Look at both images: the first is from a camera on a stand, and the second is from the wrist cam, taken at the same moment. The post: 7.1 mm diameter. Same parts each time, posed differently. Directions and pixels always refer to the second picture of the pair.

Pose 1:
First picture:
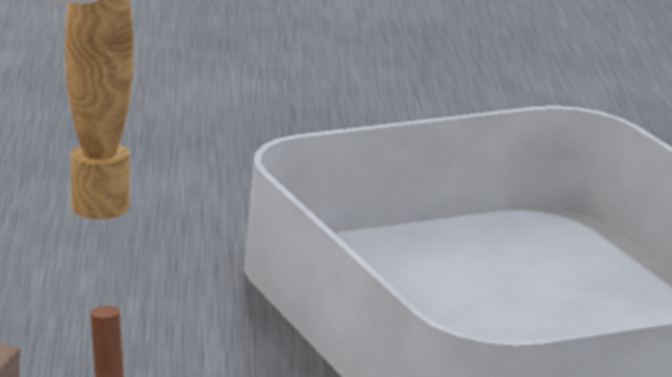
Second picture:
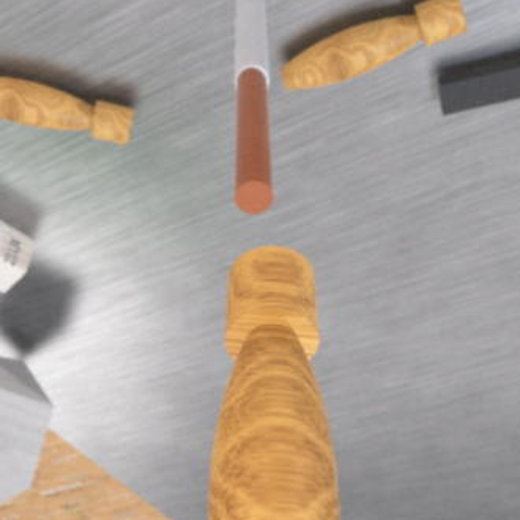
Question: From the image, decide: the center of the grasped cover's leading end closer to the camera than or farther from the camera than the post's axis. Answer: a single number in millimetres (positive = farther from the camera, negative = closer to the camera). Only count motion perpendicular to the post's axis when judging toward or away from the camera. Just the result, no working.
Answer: -1

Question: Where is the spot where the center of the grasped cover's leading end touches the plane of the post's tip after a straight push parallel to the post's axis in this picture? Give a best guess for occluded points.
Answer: [267, 194]

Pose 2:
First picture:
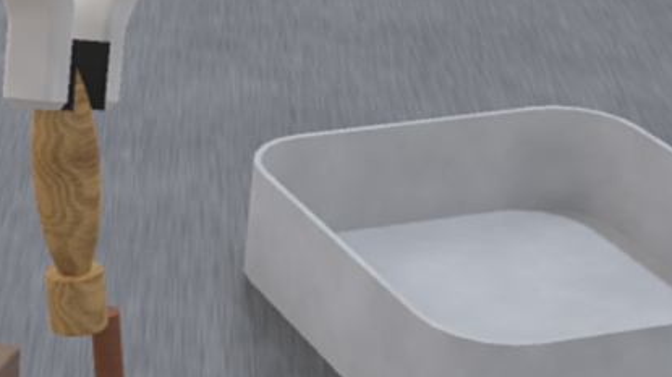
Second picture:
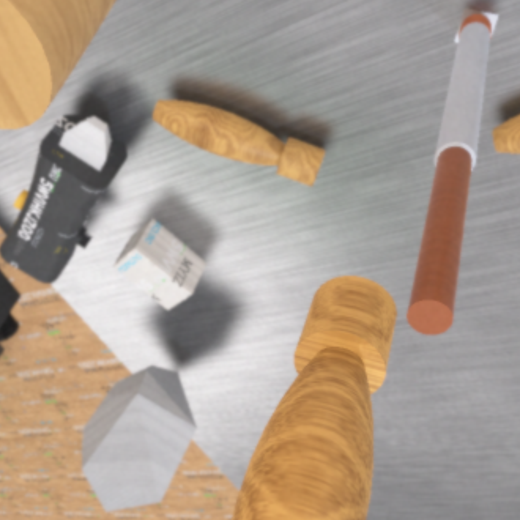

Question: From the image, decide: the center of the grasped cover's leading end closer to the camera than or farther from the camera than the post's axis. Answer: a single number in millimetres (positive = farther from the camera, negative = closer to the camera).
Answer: 1

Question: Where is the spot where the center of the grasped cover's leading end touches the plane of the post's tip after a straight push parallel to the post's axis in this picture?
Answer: [355, 304]

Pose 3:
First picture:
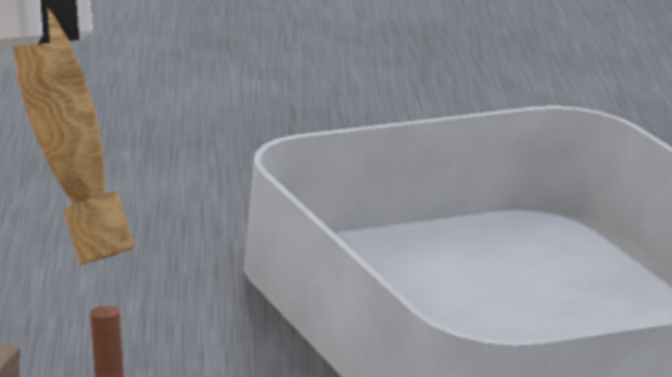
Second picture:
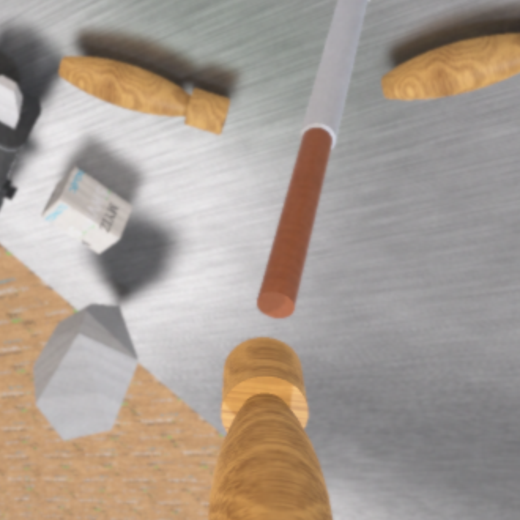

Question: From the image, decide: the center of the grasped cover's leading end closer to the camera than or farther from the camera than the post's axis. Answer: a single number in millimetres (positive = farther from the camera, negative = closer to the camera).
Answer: 2

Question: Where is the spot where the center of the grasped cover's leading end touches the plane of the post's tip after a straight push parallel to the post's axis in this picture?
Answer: [277, 311]

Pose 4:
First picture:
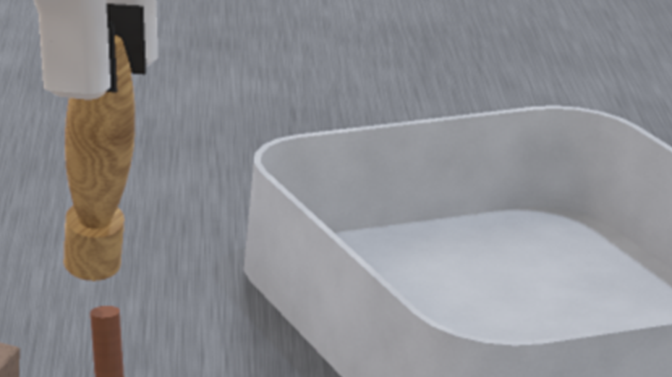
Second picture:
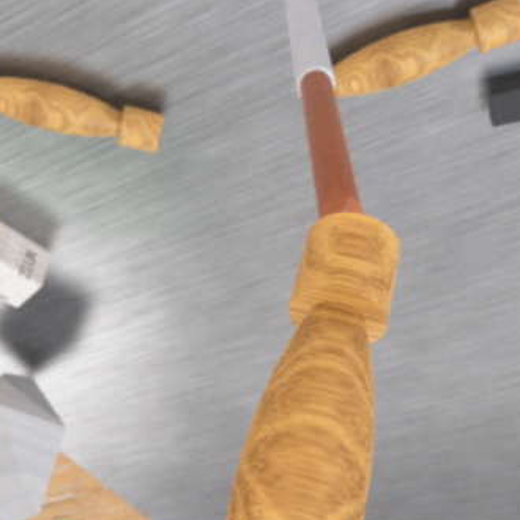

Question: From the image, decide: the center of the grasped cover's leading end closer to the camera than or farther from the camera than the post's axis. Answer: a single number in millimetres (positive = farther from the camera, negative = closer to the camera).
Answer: -3

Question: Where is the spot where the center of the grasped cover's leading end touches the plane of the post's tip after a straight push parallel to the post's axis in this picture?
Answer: [344, 200]

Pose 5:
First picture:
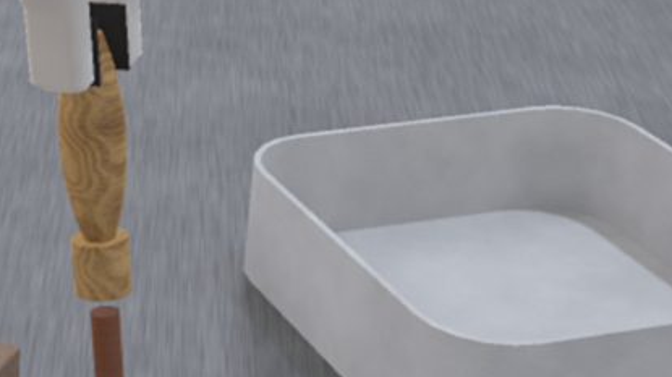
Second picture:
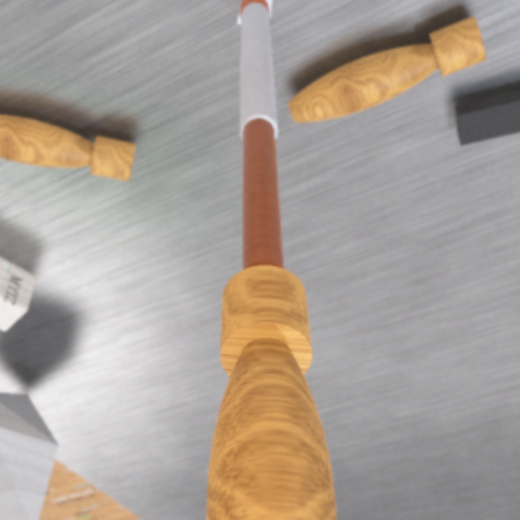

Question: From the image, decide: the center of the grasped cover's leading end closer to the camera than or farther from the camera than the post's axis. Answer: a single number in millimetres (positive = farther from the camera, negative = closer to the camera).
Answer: 0

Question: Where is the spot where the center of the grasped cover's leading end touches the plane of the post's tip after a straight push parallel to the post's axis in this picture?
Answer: [263, 277]
